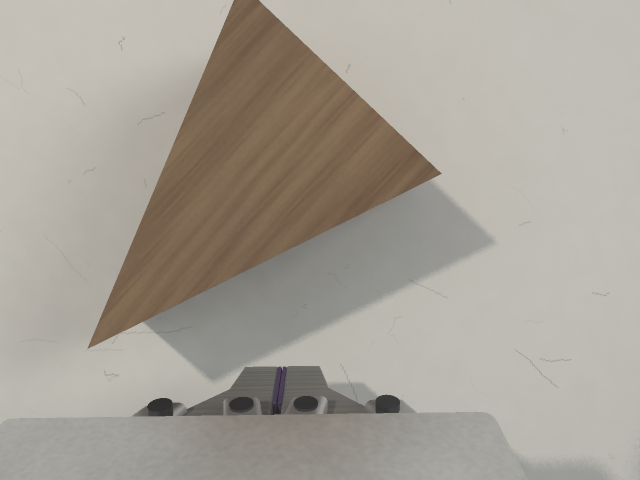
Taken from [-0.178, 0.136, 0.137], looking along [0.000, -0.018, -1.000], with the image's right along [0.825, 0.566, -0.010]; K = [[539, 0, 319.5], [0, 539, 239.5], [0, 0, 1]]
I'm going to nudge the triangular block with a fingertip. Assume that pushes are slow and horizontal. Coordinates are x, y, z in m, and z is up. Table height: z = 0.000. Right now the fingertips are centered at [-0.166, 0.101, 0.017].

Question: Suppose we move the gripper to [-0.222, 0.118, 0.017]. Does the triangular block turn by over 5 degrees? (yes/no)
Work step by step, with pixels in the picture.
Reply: The push goes from [283, 390] to [118, 189].
In the picture, it goes mostly up.
The center of mass is at [265, 177].
The push's line passes left of the center of mass.
Pushing up, left of the center of mass, turns it clockwise.
Answer: yes
